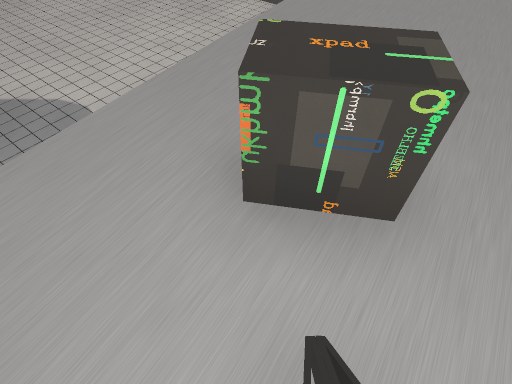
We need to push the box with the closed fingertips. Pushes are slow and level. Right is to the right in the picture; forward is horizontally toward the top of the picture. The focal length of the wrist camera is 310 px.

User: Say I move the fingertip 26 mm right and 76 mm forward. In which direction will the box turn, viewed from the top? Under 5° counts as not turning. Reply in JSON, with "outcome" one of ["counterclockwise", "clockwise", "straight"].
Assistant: {"outcome": "counterclockwise"}

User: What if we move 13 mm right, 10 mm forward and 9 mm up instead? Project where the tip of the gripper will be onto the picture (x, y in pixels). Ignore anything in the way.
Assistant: (354, 305)

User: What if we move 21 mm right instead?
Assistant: (376, 345)
